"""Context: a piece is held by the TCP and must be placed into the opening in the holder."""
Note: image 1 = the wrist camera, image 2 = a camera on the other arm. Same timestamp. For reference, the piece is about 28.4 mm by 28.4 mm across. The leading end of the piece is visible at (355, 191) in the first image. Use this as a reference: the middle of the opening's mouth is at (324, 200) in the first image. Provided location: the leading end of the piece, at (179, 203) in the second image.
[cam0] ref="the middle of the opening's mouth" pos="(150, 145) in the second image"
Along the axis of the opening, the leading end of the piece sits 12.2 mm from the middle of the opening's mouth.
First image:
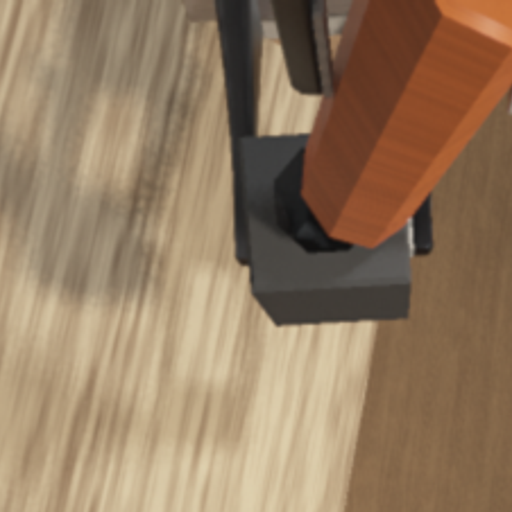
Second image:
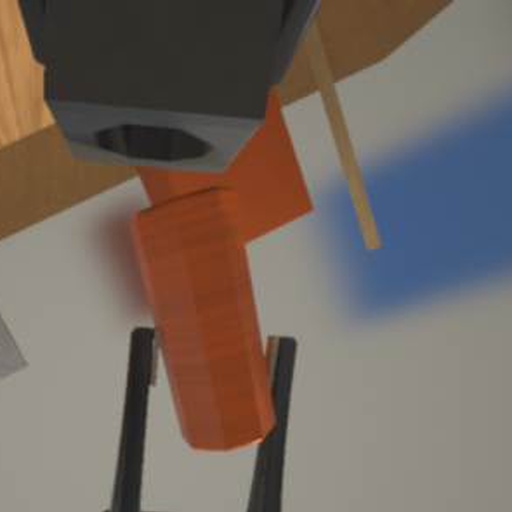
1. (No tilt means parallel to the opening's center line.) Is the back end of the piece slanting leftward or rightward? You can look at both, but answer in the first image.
It slants rightward.
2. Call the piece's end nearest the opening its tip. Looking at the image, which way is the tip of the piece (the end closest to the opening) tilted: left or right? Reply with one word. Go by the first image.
left
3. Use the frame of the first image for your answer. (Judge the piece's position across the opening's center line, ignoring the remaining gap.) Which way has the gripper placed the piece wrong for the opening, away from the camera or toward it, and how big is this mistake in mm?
Toward the camera, 5.6 mm.
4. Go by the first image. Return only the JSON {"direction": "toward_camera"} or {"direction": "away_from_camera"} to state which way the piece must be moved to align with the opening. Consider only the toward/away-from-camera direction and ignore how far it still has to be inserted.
{"direction": "away_from_camera"}
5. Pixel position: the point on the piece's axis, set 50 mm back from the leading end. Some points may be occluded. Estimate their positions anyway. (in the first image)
(431, 43)
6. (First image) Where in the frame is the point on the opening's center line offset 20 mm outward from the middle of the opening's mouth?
(314, 158)
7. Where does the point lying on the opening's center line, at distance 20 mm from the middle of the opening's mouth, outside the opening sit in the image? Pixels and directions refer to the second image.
(143, 228)
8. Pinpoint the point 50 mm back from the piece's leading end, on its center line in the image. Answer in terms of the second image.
(214, 371)
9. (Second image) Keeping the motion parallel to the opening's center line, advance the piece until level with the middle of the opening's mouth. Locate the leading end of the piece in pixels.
(185, 153)
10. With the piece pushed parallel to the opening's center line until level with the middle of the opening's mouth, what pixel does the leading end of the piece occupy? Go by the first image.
(358, 214)
